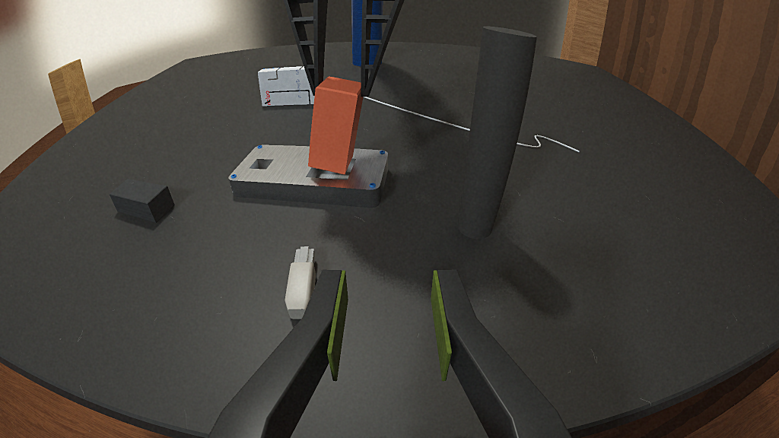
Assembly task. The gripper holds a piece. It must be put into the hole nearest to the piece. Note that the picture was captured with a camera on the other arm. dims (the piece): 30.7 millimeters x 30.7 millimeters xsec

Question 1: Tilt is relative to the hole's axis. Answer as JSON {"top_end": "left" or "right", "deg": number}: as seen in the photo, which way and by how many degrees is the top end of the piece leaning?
{"top_end": "right", "deg": 10}
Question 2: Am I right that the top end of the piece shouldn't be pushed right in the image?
Yes
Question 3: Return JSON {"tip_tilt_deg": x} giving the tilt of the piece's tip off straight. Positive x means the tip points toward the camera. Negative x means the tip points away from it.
{"tip_tilt_deg": -3}
